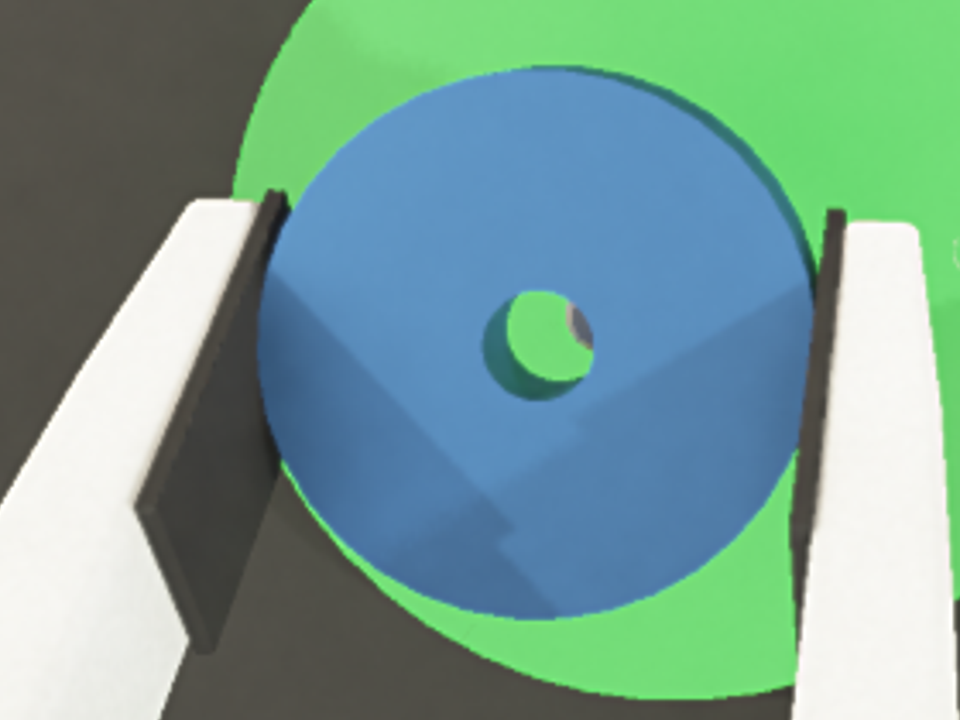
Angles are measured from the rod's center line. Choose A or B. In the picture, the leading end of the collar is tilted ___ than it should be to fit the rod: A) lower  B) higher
A
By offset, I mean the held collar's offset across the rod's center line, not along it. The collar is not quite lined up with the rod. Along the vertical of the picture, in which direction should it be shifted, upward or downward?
Downward
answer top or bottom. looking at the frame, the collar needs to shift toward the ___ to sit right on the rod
bottom
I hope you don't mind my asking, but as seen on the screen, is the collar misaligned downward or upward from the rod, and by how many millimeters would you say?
Upward, 2.1 mm
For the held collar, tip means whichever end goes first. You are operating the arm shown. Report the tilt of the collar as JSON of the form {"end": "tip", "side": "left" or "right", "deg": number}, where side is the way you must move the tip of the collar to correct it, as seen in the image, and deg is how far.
{"end": "tip", "side": "right", "deg": 3}
